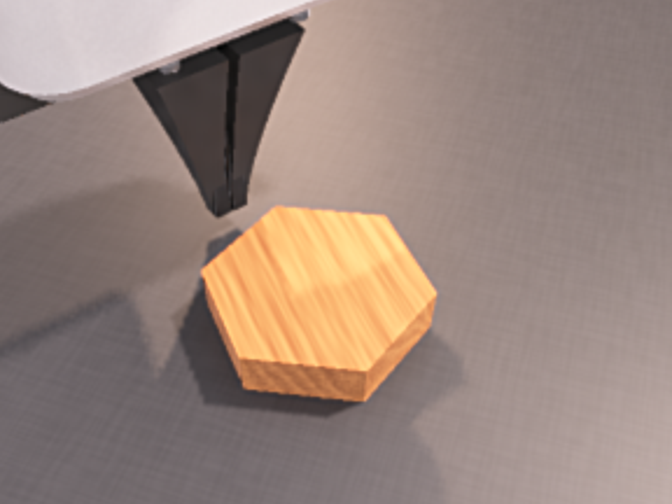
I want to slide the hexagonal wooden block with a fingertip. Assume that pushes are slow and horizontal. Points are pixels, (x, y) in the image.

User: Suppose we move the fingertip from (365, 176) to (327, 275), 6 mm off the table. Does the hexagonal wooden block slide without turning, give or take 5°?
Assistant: Yes.

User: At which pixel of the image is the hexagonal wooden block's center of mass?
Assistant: (317, 298)

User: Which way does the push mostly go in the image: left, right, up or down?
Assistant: down
